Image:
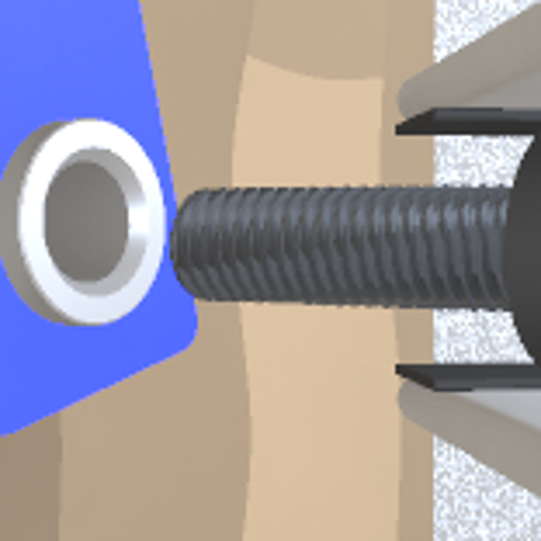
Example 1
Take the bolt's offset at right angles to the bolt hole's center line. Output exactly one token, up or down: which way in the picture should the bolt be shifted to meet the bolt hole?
up
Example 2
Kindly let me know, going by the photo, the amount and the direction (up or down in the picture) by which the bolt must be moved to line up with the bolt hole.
Up, 4 mm
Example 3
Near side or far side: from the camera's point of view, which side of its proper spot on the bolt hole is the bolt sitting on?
Far side
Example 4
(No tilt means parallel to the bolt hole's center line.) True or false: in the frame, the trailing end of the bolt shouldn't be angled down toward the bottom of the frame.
True
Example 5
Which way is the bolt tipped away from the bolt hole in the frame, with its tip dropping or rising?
rising
